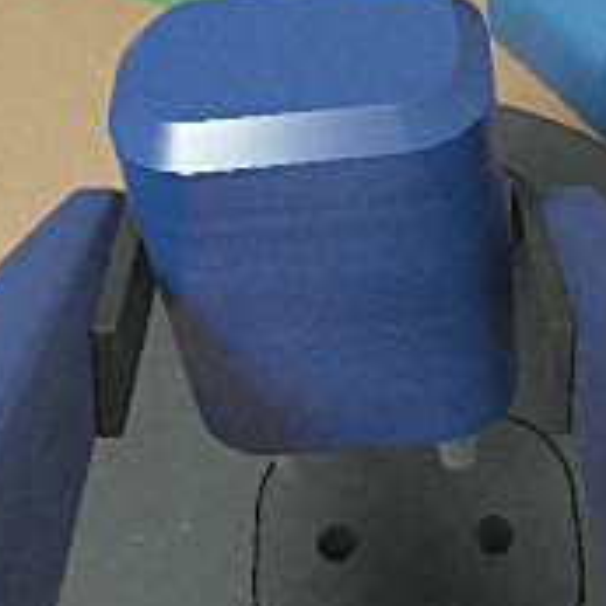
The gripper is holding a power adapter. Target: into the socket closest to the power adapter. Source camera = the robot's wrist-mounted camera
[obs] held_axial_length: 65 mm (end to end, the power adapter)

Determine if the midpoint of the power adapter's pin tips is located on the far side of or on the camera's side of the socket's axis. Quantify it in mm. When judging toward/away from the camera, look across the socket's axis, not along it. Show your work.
Tip at (377,461), socket at (415,537)
Gap along the axis ≈ 12.7 mm
Pushed straight in, it lands at (388,510)
Its miss has a component of 32.5 px away from the camera
Scale that way ≈ 8.03 px/mm
Offset = 32.5 / 8.03 = 4.0 mm
=> Far side, 4.0 mm
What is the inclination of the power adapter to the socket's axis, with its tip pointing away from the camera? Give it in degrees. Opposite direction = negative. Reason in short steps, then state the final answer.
If it were straight, the power adapter would be seen about 27° from end-on
It's seen about 33° from end-on
Its rear end leans 33 - 27 = 6° away from the camera, so its tip points towards the camera
=> -6
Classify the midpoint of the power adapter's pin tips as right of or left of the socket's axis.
Left
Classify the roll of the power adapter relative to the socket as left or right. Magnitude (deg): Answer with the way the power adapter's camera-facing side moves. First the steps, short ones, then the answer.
Across its tip, its midline runs from (279,469) to (476,454)
Matched to the socket, that would run from (279,467) to (476,455)
So it's rolled about 1° right
=> Right, 1°
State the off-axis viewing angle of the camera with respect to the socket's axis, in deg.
24°
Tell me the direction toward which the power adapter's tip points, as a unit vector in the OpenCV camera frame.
[0.13, 0.79, 0.60]
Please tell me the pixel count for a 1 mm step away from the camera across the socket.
8.2
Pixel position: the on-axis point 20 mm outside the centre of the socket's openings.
(399,459)
